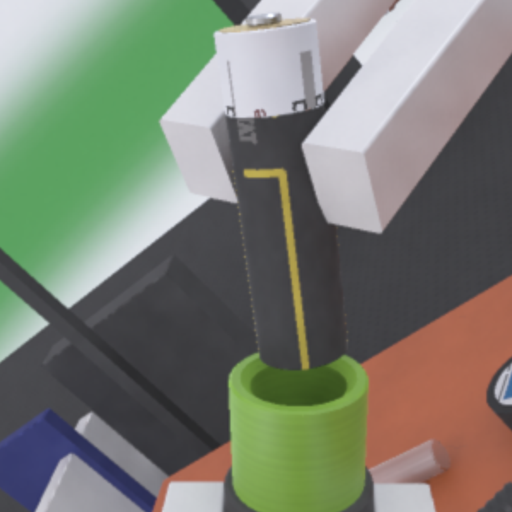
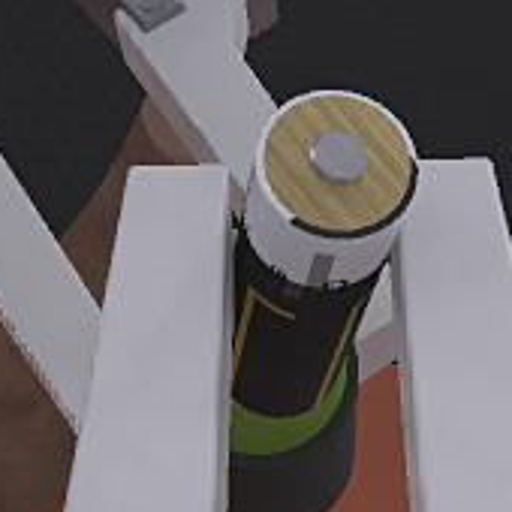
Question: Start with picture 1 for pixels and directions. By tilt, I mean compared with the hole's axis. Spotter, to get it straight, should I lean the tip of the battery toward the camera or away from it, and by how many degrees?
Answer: Away from the camera, 4°

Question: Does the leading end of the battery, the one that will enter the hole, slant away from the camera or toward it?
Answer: toward

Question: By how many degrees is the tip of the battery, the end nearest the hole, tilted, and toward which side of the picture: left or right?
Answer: 6° to the right

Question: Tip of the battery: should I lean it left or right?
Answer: Left.

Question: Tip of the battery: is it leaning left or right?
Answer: Right.

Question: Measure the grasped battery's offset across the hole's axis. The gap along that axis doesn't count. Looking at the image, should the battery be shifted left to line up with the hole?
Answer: Yes

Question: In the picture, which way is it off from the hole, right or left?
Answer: right

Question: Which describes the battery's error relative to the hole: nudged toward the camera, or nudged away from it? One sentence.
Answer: It's nudged away from the camera.

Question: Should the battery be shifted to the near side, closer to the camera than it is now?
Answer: Yes

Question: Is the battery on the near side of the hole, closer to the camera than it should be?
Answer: No
